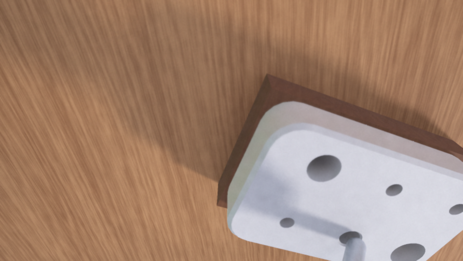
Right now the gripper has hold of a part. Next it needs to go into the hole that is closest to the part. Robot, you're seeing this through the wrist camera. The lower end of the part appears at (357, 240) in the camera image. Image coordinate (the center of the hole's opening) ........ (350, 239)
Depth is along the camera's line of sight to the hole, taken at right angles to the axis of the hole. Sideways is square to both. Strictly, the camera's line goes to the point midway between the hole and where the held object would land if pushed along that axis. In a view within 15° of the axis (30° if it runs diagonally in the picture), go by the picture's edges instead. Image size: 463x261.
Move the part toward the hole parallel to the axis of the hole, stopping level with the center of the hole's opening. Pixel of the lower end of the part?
(357, 238)
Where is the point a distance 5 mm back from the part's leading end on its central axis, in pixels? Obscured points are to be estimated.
(355, 249)
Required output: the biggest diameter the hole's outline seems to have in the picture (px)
21
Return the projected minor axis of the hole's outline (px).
13
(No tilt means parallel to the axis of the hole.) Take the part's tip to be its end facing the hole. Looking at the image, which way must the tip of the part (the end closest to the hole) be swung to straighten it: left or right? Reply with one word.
left
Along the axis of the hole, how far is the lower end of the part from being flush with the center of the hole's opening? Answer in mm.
0.7 mm
